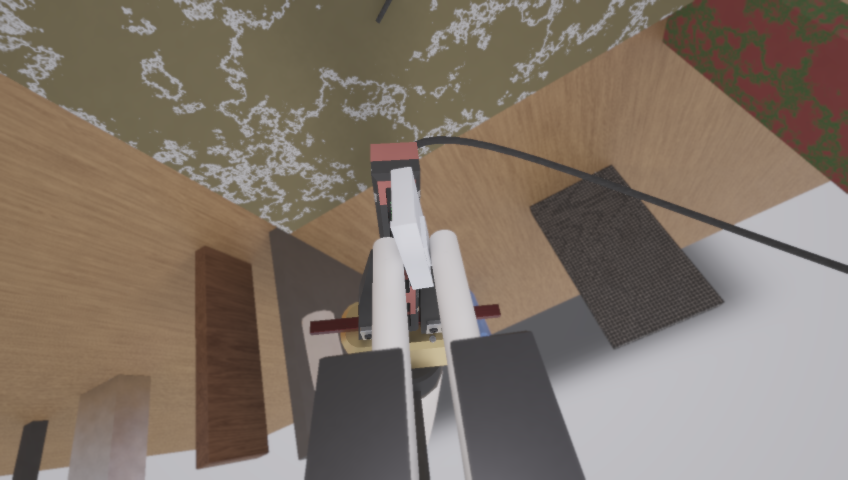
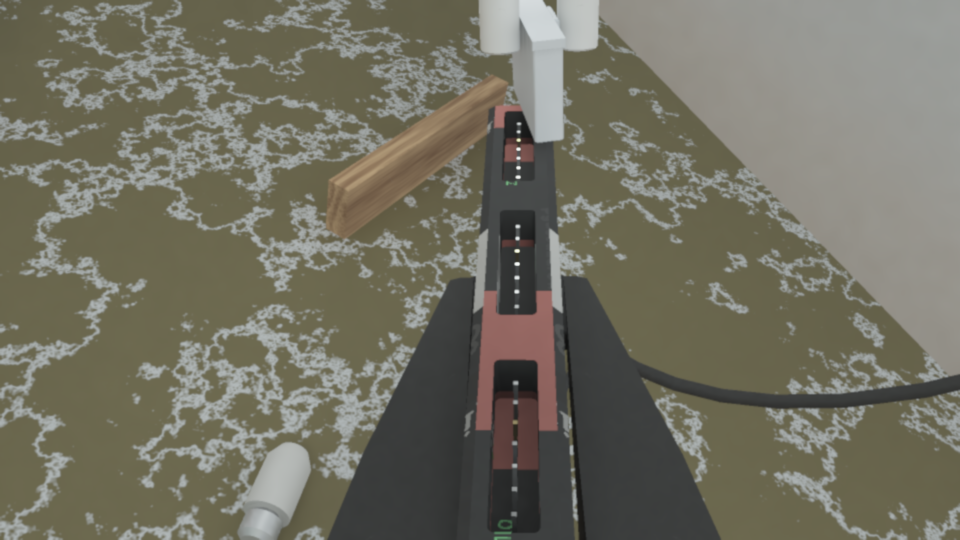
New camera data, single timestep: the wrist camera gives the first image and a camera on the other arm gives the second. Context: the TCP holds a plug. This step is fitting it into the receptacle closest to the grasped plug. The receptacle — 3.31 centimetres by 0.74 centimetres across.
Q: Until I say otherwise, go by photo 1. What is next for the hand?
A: Tilt the plug's back end 2.9° away from the viewer, pivoting on its leading end. Roll it 9.9° clockwise, as seen from its back end. Move the plug 4.9 mm to the left and 10.5 mm away from the viewer. Then guide it straight in.
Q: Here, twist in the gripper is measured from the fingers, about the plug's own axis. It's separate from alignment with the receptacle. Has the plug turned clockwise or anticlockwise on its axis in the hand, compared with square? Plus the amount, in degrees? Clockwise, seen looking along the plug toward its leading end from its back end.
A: 5.1° anticlockwise
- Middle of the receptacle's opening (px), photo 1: (398, 217)
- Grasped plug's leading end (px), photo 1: (410, 203)
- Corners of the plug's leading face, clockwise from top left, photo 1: (390, 169), (411, 165), (426, 230), (409, 233)
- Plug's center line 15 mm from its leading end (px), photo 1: (412, 236)
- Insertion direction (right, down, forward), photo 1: [-0.10, -0.81, 0.58]
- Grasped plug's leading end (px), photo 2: (536, 112)
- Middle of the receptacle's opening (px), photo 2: (518, 143)
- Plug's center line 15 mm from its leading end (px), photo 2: (535, 54)
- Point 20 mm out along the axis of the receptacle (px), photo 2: (517, 65)
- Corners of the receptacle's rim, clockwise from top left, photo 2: (504, 111), (533, 110), (534, 181), (501, 181)
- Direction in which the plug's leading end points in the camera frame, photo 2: [0.06, 0.81, 0.59]
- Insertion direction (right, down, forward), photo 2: [0.04, 0.78, 0.63]
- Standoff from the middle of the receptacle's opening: 2.5 mm
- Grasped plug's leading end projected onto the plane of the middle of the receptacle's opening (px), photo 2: (536, 121)
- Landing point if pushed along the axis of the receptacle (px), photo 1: (409, 197)
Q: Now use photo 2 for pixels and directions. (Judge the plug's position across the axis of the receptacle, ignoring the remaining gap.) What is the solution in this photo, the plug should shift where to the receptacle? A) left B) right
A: A
